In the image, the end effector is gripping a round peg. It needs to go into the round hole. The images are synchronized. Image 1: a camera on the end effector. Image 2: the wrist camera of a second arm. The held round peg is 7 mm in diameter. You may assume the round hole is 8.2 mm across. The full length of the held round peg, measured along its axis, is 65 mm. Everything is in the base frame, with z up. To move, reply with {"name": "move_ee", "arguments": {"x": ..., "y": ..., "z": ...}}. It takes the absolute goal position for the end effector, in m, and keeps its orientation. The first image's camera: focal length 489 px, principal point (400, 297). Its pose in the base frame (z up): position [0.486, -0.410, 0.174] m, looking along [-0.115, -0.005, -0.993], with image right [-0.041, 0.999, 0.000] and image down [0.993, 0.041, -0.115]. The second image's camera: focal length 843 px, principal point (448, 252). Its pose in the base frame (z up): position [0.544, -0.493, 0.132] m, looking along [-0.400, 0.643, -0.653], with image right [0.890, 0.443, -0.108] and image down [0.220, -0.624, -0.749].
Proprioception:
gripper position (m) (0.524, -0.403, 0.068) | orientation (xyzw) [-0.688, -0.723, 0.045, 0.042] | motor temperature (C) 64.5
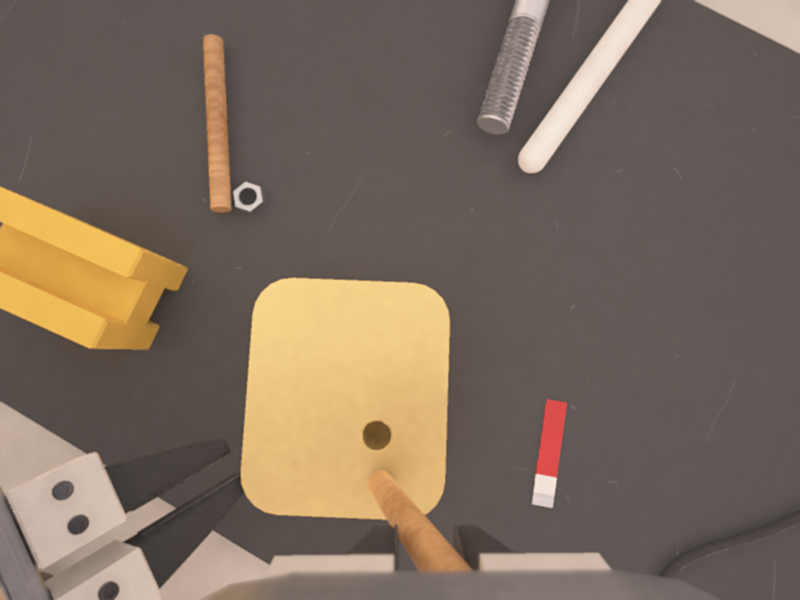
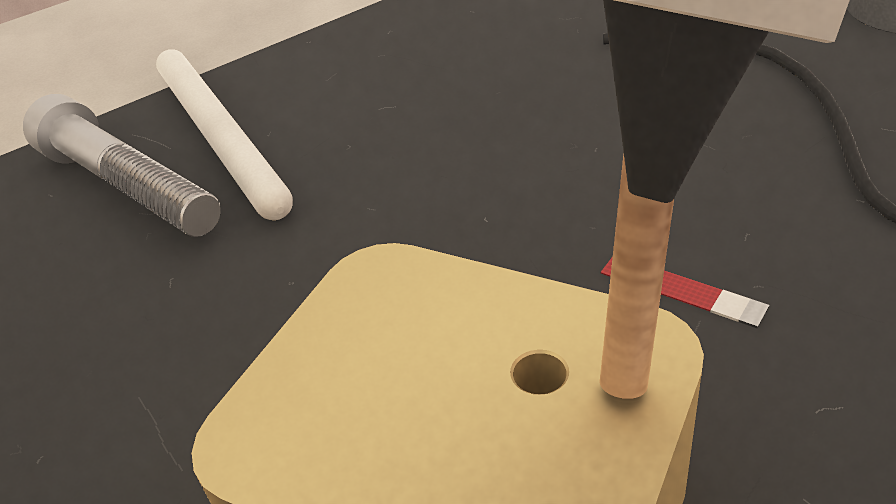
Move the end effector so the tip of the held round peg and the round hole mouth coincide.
{"name": "move_ee", "arguments": {"x": 0.511, "y": -0.405, "z": 0.067}}
